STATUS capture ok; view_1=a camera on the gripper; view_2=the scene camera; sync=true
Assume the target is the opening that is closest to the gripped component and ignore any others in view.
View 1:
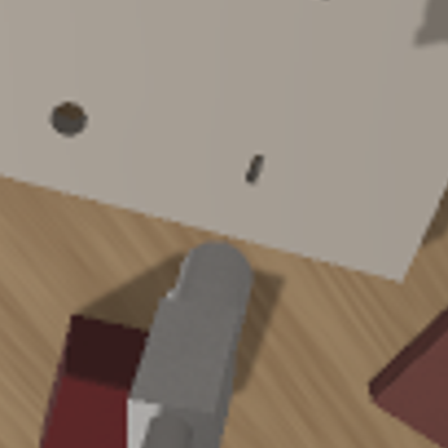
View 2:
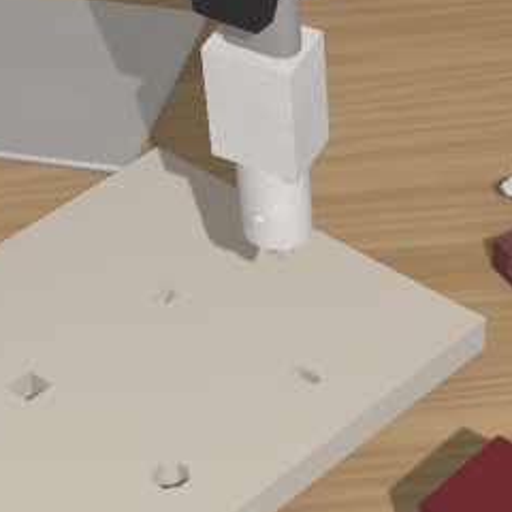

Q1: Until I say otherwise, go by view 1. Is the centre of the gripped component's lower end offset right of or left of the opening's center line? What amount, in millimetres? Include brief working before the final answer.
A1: Leading end at (224, 247), opening at (254, 169)
Gap along the axis ≈ 22.1 mm
Pushed straight in, it lands at (222, 160)
Its miss has a component of 32.1 px left
Scale that way ≈ 7.6 px/mm
Offset = 32.1 / 7.6 = 4.2 mm
Answer: Left, 4.2 mm
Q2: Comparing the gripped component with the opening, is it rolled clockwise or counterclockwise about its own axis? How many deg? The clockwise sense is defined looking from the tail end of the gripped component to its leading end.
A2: Counterclockwise, 14°
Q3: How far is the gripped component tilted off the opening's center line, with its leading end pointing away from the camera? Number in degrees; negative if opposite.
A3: -2
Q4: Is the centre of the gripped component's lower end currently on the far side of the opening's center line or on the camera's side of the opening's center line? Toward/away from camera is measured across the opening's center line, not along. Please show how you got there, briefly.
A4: View 1: leading end at (224, 247), opening at (254, 169)
View 2: leading end at (279, 257), opening at (306, 374)
Let g be the gap along the axis, d the offset away from view 1's camera, and s the offset to the right in view 1
s ≈ -4.2 mm
In view 1 it looks 8.9 mm out along the axis: 0.47 g + 0.88 d + 0.02 s = 8.9
In view 2 it looks 14.7 mm out along the axis: 0.76 g - 0.24 d + 0.6 s = 14.7
Solving: g = 22.1 mm, d = -1.6 mm
Answer: Camera's side
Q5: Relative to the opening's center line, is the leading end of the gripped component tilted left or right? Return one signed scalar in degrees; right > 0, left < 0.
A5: 9
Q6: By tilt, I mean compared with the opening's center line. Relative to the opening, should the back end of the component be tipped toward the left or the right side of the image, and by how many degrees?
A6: Toward the right side, 9 degrees
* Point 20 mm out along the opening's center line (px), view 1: (259, 248)
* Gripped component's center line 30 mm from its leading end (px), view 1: (180, 409)
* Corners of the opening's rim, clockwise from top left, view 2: (289, 370), (297, 364), (322, 378), (314, 384)
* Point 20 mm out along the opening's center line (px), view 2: (303, 254)
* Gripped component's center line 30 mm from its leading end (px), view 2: (265, 81)
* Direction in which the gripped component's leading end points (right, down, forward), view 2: [0.06, 0.72, 0.69]
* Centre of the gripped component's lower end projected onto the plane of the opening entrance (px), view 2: (283, 391)
